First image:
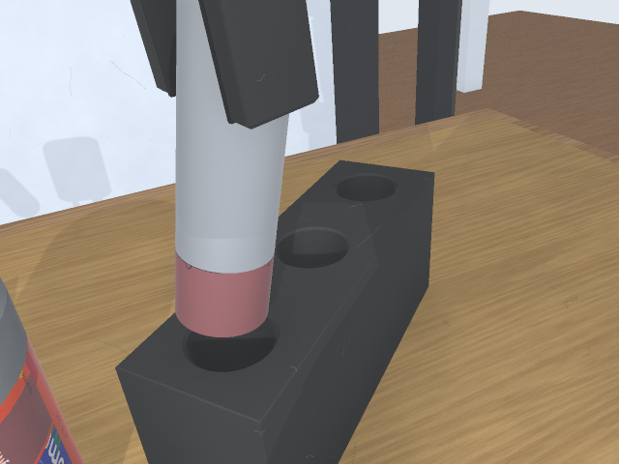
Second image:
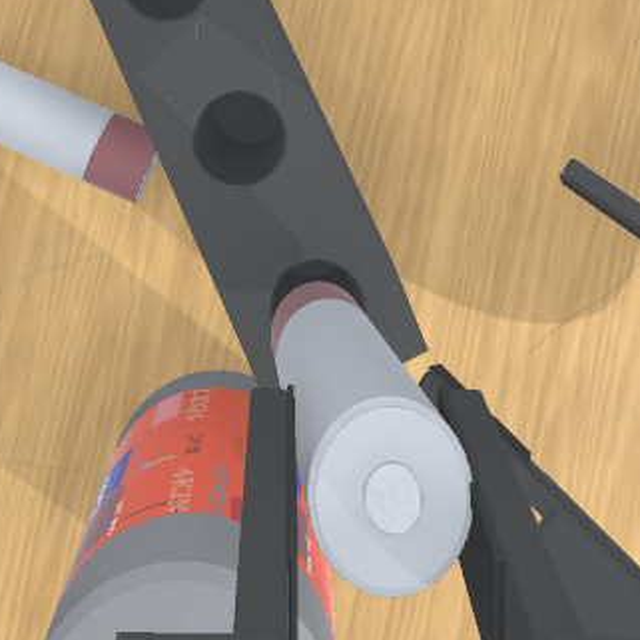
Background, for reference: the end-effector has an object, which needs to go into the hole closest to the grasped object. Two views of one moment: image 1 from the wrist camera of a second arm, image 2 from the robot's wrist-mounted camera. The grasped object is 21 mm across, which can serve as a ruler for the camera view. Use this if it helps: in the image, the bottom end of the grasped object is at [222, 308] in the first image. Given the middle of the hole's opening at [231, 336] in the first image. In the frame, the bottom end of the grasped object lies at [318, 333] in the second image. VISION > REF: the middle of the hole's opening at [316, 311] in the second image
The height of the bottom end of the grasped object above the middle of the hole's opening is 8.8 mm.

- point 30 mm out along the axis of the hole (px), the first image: [210, 227]
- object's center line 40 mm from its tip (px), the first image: [231, 142]
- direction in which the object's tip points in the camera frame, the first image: [-0.12, 0.88, 0.47]
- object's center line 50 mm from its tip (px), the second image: [361, 428]
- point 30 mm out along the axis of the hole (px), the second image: [323, 382]
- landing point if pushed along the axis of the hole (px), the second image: [316, 315]
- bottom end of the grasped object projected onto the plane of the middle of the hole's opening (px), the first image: [227, 338]
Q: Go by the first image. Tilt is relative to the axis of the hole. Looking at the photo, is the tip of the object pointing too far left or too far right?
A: It's pointing too far left.
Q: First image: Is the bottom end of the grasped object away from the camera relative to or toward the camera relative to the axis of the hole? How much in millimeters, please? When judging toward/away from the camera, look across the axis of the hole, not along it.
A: toward, 0.4 mm
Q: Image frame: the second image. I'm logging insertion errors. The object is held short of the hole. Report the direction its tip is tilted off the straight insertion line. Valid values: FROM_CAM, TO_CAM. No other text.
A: FROM_CAM
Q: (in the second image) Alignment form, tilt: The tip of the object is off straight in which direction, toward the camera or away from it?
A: The tip is off straight by 10° away from the camera.
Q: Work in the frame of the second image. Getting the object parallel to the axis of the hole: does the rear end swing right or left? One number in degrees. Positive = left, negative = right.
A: 6
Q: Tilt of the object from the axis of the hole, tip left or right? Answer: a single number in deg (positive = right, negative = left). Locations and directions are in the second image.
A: -6
